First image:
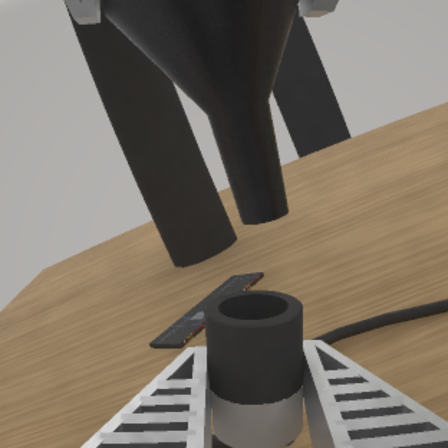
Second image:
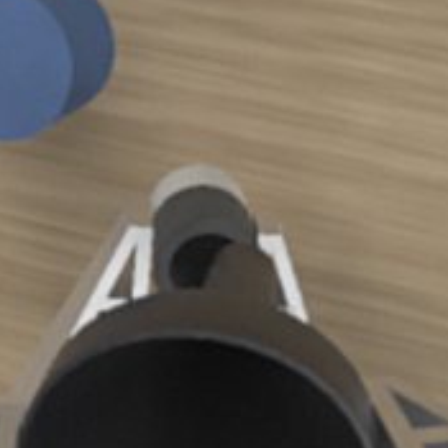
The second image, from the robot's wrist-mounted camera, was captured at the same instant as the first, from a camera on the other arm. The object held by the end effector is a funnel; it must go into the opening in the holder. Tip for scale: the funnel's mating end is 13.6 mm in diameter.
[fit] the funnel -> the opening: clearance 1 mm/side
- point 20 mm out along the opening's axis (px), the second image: (217, 318)
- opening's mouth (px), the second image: (208, 270)
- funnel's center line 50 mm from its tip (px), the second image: (206, 437)
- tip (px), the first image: (265, 216)
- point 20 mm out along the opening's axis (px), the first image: (249, 215)
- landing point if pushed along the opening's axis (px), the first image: (267, 292)
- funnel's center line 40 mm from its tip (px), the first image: (220, 40)
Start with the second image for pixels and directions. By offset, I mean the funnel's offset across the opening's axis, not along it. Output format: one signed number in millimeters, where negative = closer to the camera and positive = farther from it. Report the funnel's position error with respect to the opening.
-6.8
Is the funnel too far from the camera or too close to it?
Too close to the camera, by 6.8 mm.
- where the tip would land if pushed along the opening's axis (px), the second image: (232, 231)
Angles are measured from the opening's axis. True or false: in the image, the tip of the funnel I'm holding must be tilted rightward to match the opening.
False
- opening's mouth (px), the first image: (253, 306)
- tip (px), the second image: (243, 271)
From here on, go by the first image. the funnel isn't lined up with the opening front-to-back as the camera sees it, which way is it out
back, away from the camera
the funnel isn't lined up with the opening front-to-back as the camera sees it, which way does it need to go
forward, toward the camera
